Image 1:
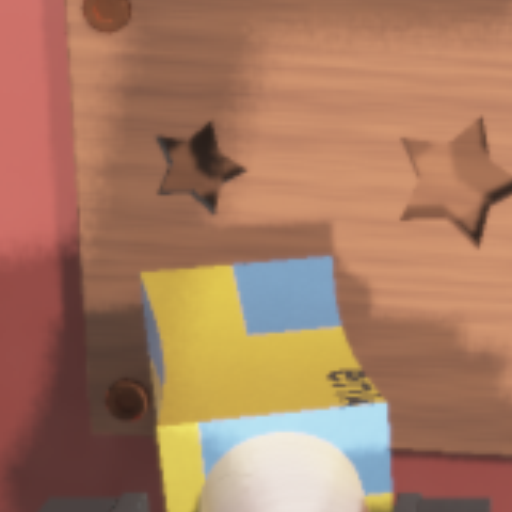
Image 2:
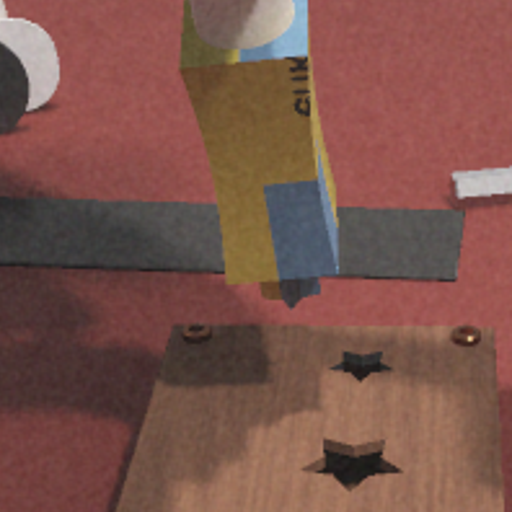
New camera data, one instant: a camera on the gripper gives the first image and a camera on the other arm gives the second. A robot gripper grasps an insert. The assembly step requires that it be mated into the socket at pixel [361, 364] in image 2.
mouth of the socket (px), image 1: (197, 167)
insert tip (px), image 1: (235, 301)
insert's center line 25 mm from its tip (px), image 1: (254, 385)
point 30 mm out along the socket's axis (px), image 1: (136, 228)
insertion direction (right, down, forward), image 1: [0.00, -0.38, 0.93]
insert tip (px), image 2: (291, 290)
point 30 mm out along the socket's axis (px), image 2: (359, 210)
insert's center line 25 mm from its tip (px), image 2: (271, 172)
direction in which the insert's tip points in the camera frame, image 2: [0.11, 0.59, 0.80]
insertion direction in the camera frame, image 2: [0.02, 0.79, 0.61]
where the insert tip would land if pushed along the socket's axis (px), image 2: (295, 386)
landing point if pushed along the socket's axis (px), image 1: (265, 258)
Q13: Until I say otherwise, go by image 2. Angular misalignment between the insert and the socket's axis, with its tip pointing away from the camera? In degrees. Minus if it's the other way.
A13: 16
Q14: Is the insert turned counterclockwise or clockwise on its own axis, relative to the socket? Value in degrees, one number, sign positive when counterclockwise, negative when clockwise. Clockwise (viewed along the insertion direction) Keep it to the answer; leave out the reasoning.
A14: 3
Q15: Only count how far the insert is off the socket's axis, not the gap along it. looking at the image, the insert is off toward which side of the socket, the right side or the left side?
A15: the left side
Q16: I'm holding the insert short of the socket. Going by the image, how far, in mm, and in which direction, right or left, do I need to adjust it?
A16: 12.0 mm, right
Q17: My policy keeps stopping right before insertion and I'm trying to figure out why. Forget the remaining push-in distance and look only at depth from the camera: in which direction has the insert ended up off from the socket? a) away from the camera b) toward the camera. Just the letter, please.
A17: b
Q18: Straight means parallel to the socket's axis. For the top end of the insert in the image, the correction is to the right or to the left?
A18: right
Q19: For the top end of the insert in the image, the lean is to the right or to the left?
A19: left
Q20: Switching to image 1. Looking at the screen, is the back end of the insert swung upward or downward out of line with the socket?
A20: downward
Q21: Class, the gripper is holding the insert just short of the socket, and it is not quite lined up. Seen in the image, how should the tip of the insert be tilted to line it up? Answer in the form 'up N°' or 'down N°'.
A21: down 5°
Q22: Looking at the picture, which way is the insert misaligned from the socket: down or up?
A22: Down
